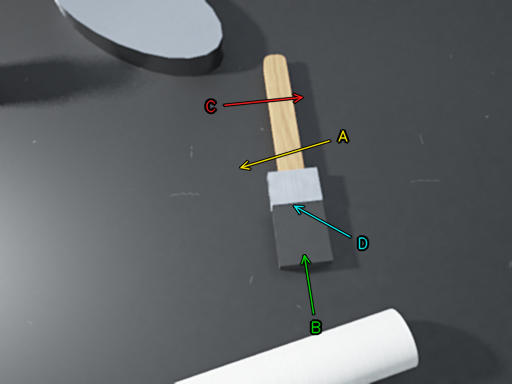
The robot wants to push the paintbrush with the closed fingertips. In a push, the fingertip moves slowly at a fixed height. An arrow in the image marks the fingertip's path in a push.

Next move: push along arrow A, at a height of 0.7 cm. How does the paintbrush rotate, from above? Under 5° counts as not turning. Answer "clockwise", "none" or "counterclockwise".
counterclockwise
